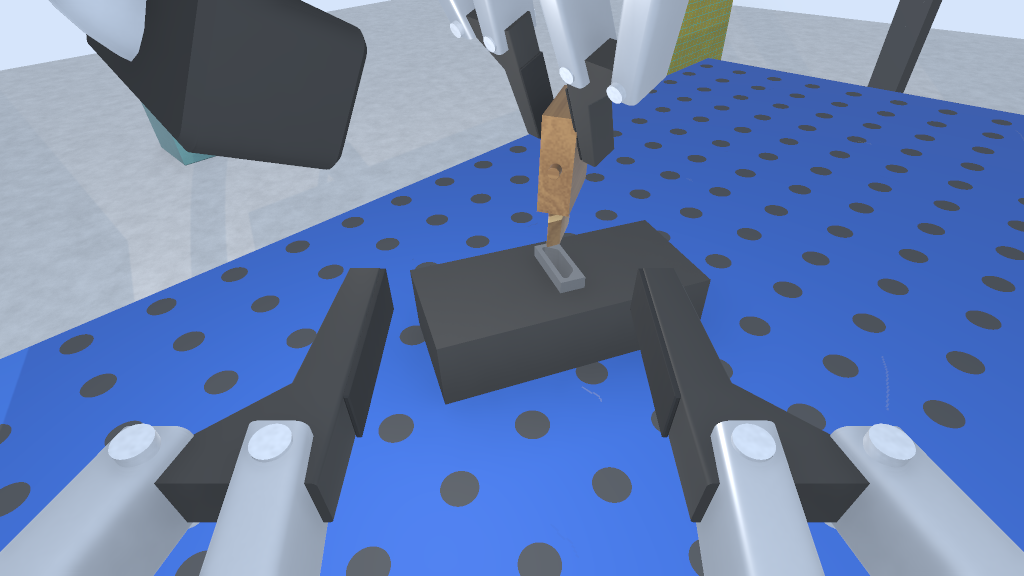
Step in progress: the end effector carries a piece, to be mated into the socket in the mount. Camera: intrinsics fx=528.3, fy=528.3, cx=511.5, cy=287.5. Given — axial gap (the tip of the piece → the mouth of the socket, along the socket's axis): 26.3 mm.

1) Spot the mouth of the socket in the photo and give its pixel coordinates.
[558, 260]
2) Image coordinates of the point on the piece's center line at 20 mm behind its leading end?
[563, 181]
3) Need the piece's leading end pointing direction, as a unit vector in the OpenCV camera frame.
[-0.02, 0.78, 0.63]
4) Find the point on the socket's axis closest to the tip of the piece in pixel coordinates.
[560, 205]
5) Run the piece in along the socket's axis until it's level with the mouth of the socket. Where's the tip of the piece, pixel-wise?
[557, 290]
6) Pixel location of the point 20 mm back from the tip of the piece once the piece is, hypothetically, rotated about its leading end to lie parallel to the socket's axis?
[560, 181]
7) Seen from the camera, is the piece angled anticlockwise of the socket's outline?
No
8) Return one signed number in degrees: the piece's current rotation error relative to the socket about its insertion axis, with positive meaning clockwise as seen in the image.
37
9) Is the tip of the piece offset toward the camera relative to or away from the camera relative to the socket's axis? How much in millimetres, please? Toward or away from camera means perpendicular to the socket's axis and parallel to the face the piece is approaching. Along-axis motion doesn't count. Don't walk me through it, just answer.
20.1 mm toward
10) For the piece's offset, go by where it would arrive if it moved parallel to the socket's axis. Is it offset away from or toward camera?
Toward
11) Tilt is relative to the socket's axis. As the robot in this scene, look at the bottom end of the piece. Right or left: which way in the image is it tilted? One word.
left
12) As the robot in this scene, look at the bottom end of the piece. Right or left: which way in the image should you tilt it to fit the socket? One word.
right
